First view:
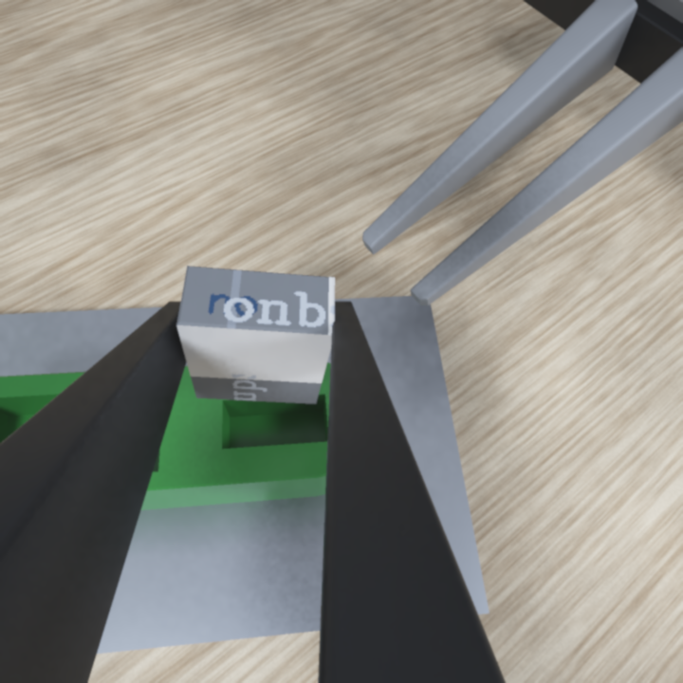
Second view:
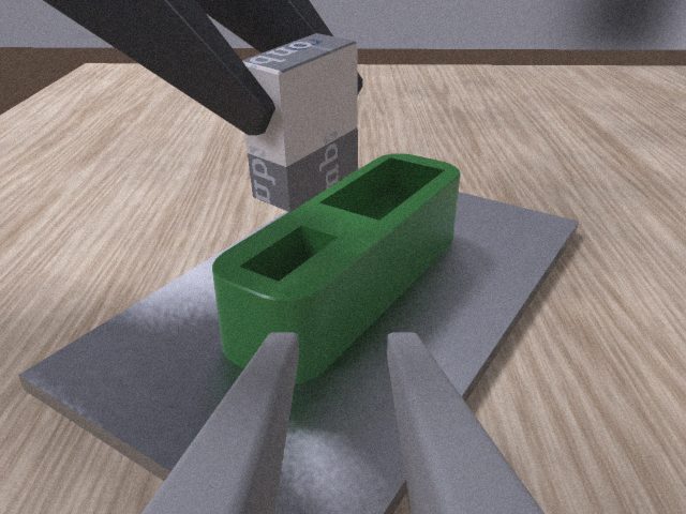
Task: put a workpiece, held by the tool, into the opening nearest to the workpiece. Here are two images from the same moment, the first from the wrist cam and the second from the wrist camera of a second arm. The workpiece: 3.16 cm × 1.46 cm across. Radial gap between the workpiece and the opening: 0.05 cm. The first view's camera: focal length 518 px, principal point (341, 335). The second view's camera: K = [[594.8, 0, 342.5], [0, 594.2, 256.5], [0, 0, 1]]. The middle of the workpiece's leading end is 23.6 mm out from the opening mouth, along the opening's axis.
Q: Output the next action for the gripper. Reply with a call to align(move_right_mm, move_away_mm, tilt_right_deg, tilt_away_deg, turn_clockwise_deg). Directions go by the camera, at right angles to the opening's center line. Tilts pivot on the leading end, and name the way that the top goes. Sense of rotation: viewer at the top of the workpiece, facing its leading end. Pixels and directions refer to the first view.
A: align(2.1, -5.6, -5, -1, -5)
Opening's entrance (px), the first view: (275, 420)
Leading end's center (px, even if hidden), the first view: (259, 376)
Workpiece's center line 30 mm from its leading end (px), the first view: (259, 322)
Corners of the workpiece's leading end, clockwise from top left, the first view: (205, 351), (314, 358), (313, 402), (198, 397)
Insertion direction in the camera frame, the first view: [-0.06, 0.45, 0.89]
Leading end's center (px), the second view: (307, 184)
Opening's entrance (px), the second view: (290, 251)
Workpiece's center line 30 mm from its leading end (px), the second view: (301, 86)
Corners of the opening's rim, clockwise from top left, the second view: (238, 266), (301, 225), (338, 237), (278, 281)
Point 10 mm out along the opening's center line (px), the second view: (289, 223)
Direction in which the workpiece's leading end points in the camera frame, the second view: [0.02, 0.81, 0.58]
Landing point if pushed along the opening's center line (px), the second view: (309, 251)
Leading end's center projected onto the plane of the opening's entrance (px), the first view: (265, 405)

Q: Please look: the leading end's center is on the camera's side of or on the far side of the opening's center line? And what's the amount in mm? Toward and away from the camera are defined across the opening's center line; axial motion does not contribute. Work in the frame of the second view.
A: Camera's side, 1 mm

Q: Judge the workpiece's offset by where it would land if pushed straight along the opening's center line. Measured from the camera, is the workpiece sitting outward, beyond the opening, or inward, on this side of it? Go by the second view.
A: Inward

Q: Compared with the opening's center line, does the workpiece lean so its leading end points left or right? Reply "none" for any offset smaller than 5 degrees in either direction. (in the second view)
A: none

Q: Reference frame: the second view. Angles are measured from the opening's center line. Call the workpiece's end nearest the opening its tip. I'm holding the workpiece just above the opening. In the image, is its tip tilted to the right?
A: Yes

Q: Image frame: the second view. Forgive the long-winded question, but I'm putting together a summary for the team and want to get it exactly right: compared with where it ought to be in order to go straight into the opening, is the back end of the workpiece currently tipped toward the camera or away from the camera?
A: Toward
